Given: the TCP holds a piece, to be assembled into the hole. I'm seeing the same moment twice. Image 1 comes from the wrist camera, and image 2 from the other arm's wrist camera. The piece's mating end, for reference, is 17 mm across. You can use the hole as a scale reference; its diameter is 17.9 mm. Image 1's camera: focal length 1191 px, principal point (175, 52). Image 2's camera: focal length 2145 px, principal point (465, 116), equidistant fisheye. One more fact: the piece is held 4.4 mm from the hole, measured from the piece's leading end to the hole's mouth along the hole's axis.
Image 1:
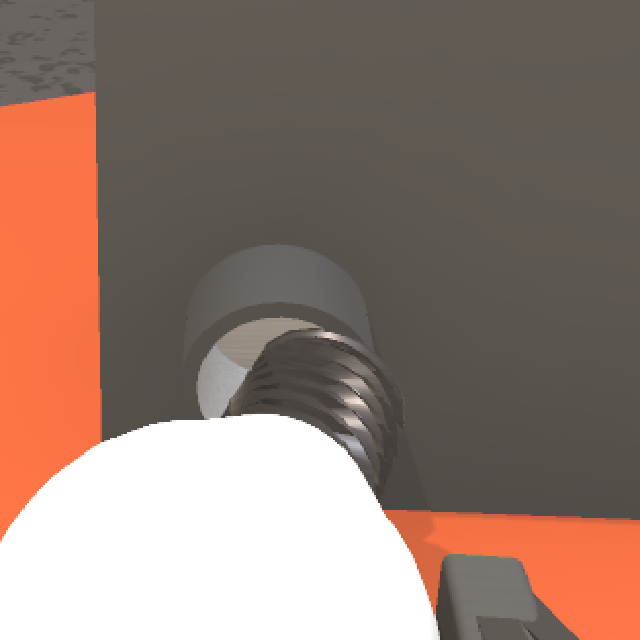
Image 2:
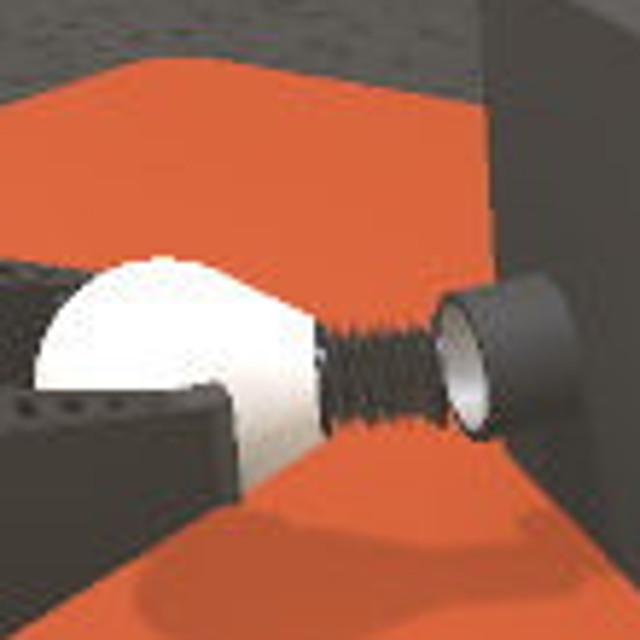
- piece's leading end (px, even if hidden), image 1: (327, 397)
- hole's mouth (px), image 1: (279, 390)
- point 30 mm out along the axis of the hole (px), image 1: (288, 592)
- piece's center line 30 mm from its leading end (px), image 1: (236, 592)
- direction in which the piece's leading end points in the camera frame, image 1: [0.36, -0.28, 0.89]
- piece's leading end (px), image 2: (443, 371)
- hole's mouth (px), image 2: (462, 367)
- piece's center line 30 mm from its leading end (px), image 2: (223, 386)
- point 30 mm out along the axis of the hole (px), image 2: (255, 410)
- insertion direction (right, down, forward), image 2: [0.93, -0.16, 0.33]
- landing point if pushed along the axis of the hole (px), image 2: (473, 364)
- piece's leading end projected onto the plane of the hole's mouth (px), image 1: (324, 373)
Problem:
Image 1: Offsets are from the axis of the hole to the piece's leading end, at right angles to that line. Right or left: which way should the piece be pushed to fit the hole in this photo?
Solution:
It should be pushed to the left.
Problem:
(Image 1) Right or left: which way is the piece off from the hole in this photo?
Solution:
It's off to the right.
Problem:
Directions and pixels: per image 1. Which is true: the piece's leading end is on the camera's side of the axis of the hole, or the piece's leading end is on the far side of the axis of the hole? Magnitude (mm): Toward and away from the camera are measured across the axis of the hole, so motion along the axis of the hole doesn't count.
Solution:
camera's side, 1.8 mm
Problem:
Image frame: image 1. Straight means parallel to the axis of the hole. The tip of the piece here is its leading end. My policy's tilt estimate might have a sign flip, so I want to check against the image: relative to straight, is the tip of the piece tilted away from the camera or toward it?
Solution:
The tip is tilted away from the camera.
